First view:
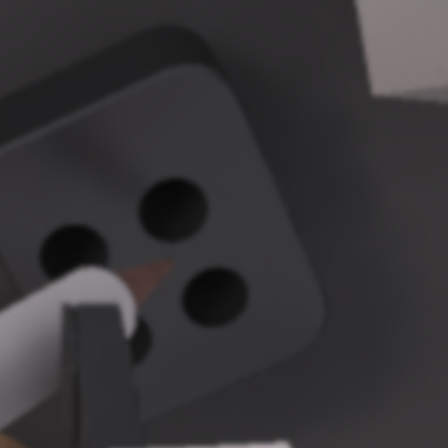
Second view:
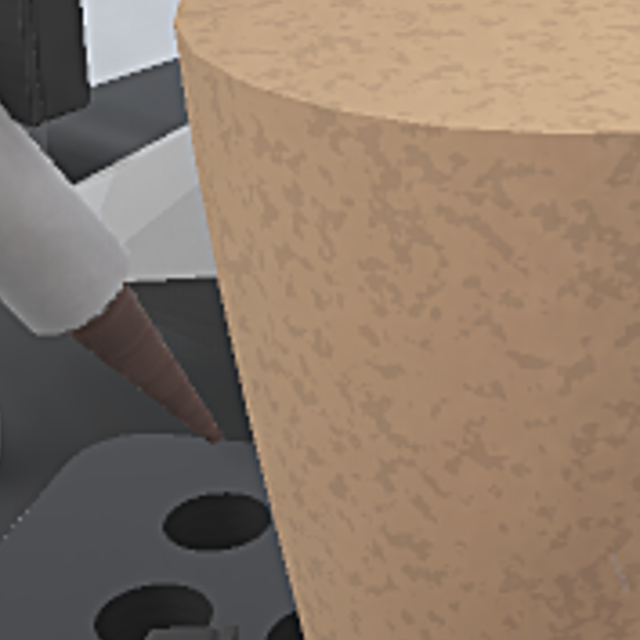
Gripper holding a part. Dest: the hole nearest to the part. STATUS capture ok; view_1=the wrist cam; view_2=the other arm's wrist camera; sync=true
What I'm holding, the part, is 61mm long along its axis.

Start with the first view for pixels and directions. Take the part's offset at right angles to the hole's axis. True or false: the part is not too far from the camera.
False
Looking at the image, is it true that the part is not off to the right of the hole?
Yes
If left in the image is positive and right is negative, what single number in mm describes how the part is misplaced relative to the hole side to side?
+3.1 mm
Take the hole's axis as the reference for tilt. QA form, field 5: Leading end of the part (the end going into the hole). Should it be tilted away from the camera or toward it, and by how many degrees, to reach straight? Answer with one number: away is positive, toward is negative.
-19°
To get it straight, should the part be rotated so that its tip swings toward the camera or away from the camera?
Toward the camera
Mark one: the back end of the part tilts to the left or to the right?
left
